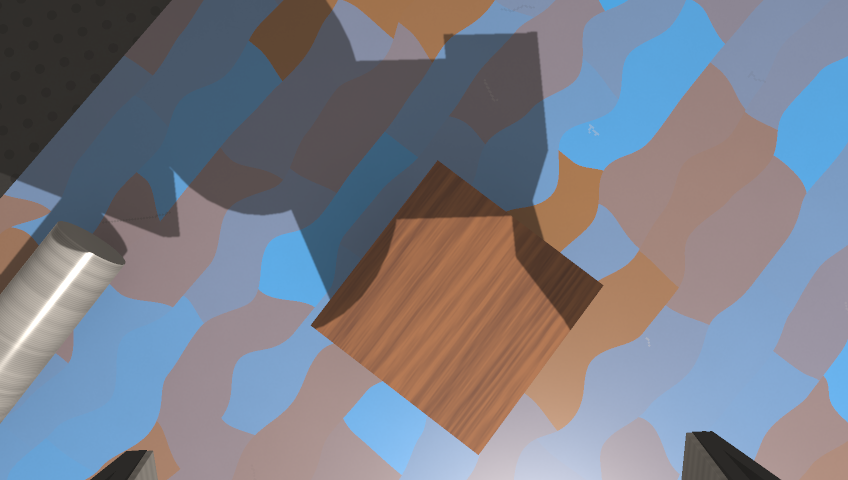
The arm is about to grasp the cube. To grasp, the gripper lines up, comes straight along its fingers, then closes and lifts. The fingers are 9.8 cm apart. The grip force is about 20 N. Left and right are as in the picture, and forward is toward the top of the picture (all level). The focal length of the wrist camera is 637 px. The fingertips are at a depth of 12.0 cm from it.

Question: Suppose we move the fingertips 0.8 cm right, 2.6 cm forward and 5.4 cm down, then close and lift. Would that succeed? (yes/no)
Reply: yes
